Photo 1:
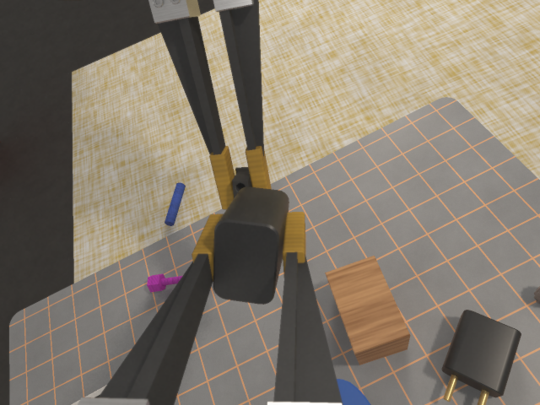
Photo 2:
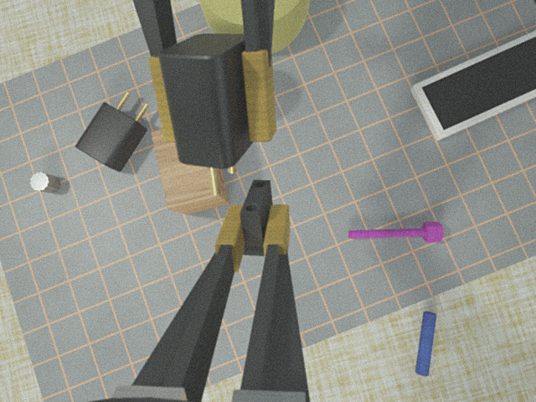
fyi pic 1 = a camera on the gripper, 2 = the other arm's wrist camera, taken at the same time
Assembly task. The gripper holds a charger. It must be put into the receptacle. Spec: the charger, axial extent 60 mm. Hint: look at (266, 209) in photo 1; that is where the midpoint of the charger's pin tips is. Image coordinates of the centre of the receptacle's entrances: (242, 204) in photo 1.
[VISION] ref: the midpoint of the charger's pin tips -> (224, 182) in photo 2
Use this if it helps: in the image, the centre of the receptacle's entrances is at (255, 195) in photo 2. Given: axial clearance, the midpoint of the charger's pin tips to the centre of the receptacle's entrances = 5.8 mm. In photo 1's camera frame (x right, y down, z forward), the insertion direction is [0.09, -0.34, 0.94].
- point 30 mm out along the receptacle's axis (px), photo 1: (232, 225)
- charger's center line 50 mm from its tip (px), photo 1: (249, 252)
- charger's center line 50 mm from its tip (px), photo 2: (210, 70)
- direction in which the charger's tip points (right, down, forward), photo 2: [0.05, 0.83, 0.56]
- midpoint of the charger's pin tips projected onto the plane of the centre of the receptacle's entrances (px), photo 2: (226, 192)
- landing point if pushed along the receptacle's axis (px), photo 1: (267, 206)
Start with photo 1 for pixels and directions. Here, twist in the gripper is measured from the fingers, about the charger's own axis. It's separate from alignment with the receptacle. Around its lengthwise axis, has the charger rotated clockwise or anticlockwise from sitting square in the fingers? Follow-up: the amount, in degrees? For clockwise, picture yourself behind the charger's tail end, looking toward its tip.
clockwise, 8 degrees
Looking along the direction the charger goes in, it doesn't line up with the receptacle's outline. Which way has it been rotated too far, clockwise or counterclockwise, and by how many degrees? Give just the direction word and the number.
clockwise 8
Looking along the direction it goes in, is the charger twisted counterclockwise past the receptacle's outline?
No.
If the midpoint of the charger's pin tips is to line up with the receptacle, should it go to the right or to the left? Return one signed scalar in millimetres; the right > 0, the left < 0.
-13.5
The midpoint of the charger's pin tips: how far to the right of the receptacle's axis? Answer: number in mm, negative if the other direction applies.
13.5
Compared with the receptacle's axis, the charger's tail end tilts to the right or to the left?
left
